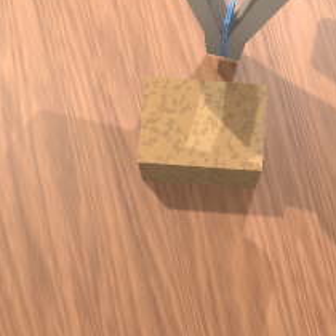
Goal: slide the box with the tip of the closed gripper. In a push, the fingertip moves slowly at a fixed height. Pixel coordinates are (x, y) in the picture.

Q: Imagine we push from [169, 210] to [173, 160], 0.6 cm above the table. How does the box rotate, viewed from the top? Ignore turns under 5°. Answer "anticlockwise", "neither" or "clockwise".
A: clockwise

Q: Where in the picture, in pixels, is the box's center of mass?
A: [202, 134]
